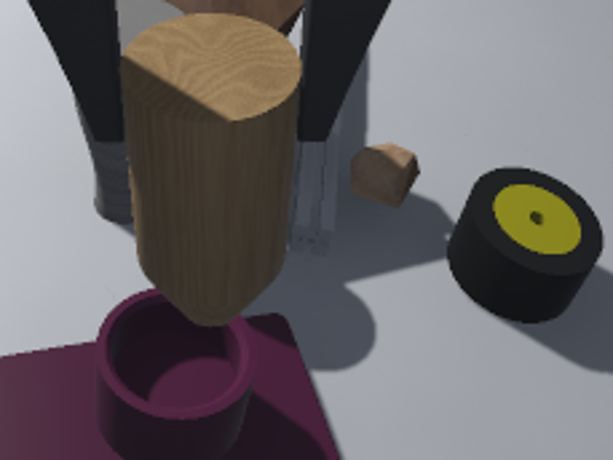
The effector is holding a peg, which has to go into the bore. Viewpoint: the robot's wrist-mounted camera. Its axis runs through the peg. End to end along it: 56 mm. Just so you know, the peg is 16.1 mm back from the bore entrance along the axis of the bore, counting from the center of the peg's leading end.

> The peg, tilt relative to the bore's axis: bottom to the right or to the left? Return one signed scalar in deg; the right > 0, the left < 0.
6

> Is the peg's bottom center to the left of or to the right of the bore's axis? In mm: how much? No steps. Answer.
5.2 mm right

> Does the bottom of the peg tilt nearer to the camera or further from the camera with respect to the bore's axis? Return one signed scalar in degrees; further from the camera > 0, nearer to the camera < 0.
1

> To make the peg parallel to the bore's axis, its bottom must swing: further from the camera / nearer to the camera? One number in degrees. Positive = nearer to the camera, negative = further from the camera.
1
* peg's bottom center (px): [211, 302]
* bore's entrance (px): [177, 349]
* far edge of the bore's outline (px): [185, 298]
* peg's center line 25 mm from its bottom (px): [211, 210]
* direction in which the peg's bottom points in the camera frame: [0.02, 0.52, 0.86]
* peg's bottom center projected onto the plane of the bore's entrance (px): [202, 351]
